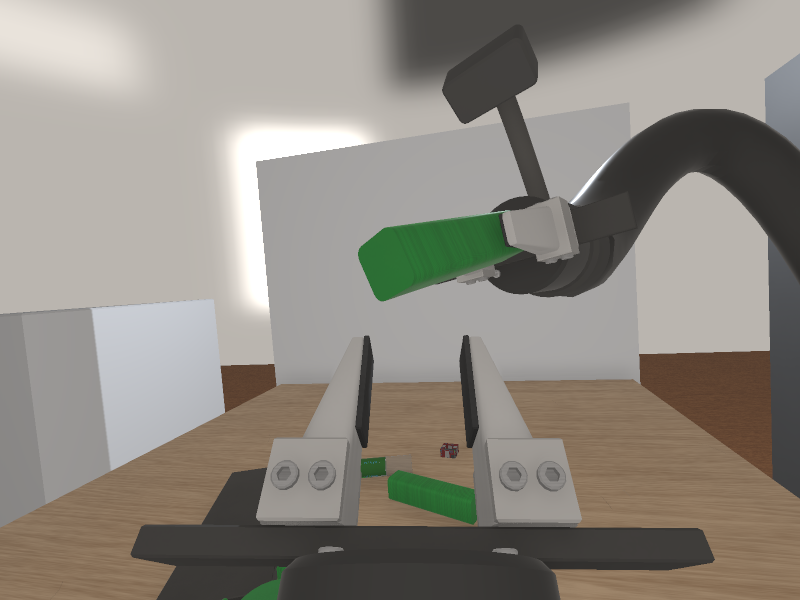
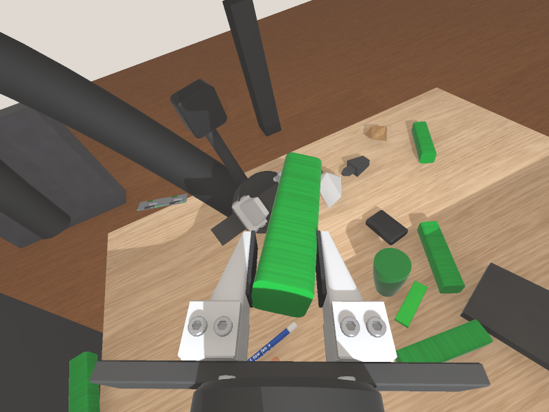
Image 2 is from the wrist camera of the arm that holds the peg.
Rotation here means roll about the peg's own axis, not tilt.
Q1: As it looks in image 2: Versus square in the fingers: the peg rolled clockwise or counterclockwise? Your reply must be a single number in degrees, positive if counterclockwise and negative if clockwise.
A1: -10
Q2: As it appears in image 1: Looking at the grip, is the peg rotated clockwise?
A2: no
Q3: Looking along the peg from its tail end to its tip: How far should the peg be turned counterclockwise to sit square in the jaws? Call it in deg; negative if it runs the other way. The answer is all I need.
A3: 10
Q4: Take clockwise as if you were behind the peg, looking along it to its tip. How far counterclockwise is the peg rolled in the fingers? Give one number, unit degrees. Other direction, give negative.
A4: -10
